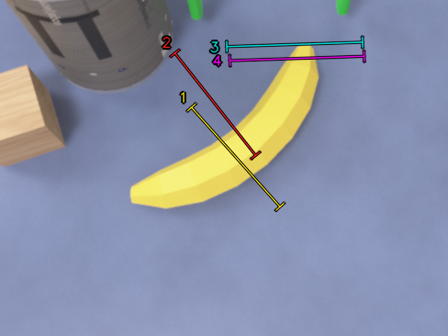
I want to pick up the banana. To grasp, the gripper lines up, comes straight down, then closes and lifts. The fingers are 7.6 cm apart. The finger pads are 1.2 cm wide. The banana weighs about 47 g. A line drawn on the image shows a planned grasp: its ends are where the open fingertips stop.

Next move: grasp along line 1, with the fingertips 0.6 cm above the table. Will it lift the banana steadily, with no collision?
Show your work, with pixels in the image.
Open fingertips: (191, 107) and (279, 206)
Way in: clear.
The fingers overlap it by 1.8 cm from their tips.
Width at the pads: 2.7 cm
Once gripped, the pads press on it head-on.
Weight: about 47 g
Center of mass: (243, 139), 1.0 cm horizontally from the middle of where it's gripped
The pads can hold that.
Answer: Yes.
